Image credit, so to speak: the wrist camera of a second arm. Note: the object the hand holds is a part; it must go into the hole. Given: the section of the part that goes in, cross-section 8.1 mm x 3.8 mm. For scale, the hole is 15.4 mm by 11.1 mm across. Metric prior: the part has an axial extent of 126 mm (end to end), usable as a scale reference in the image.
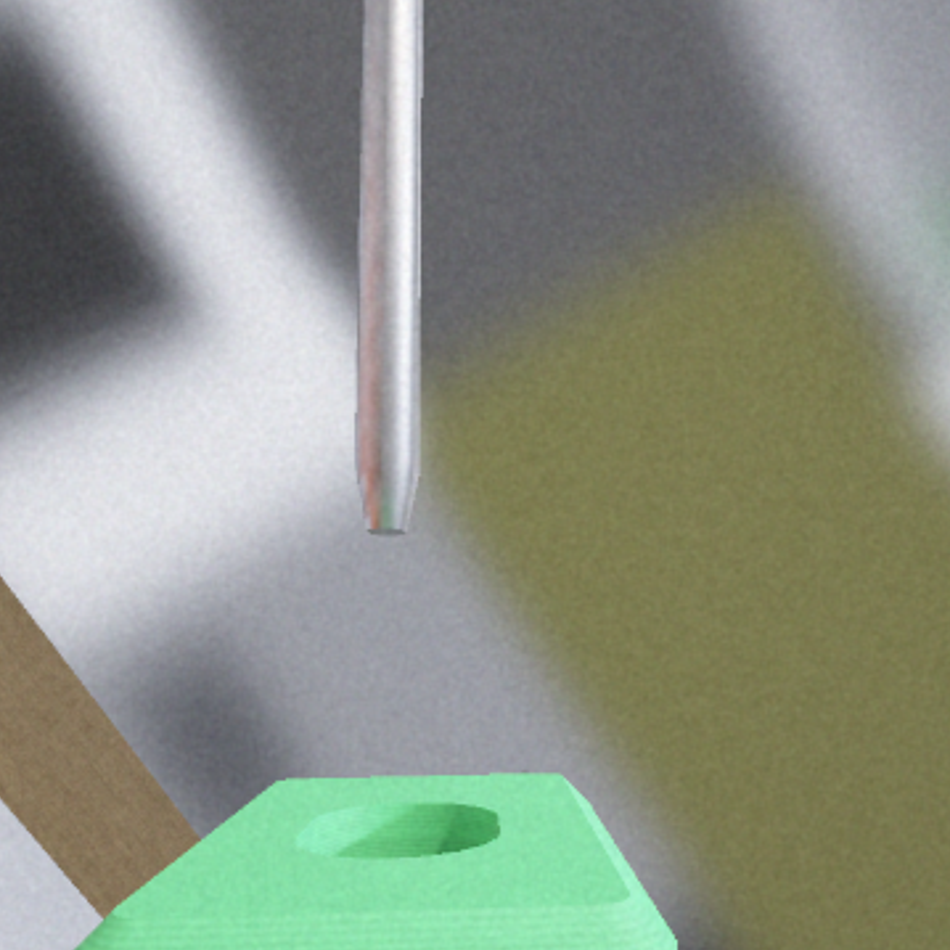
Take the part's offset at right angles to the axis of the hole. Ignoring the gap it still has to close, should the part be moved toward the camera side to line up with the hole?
Yes
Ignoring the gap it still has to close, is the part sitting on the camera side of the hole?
No
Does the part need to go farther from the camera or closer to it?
Closer to the camera, by 3.2 mm.
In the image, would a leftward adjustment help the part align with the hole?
No
